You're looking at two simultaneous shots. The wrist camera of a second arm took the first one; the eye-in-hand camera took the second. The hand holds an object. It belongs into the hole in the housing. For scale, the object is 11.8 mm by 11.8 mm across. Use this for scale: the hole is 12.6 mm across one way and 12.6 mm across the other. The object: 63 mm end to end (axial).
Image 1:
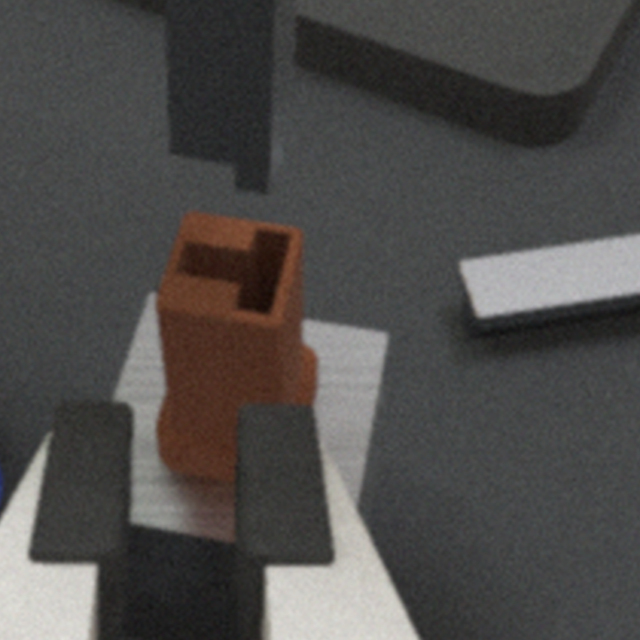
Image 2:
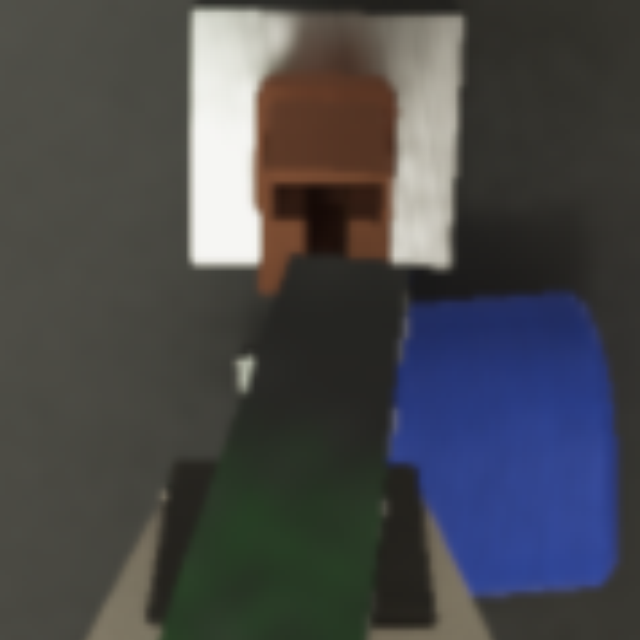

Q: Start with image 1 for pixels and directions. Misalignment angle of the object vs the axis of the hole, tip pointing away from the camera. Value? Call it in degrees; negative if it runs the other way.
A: -5.9

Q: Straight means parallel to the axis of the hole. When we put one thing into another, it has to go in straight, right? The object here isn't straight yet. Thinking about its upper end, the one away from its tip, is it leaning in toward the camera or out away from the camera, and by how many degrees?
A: Out away from the camera, 5.9 degrees.

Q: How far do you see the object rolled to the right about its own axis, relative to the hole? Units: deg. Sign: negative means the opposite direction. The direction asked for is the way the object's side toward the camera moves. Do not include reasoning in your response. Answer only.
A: 0.0

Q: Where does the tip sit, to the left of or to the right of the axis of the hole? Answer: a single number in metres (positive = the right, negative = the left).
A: 0.000

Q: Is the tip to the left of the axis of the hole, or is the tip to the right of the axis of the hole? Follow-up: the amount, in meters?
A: 0.000 m

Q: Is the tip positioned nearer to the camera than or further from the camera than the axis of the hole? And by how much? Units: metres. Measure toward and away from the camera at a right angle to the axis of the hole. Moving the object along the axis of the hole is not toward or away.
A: nearer, 0.002 m

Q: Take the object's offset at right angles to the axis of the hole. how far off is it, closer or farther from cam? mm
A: closer, 2 mm
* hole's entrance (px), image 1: [230, 265]
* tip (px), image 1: [227, 153]
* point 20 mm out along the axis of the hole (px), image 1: [223, 149]
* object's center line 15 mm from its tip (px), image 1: [228, 40]
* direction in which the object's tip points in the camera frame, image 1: [-0.01, 0.80, 0.60]
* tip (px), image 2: [348, 311]
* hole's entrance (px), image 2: [326, 235]
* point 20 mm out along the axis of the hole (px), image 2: [327, 312]
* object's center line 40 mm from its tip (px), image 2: [298, 550]
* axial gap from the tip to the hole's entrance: 0.022 m
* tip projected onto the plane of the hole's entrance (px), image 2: [344, 227]
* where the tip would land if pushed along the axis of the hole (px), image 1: [234, 279]
